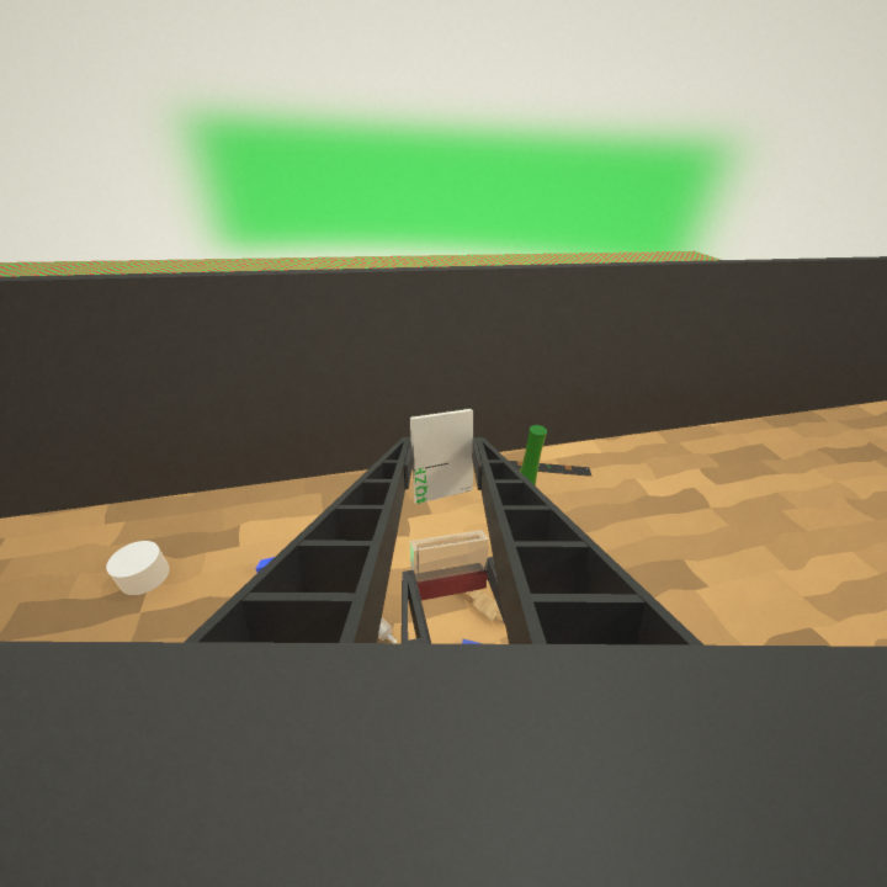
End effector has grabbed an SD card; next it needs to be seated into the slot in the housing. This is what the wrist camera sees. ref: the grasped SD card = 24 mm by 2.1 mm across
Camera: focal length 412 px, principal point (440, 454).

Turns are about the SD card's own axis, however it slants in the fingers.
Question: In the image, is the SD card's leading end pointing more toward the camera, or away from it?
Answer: away

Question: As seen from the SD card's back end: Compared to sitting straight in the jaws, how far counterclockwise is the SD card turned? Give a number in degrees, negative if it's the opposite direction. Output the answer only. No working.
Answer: +28
